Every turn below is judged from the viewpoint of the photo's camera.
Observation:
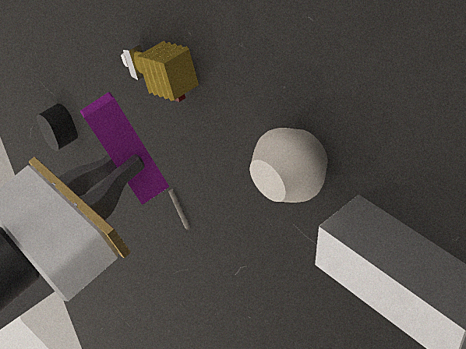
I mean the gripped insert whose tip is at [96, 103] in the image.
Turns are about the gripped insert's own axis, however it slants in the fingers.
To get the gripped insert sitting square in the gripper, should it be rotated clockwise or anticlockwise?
Anticlockwise
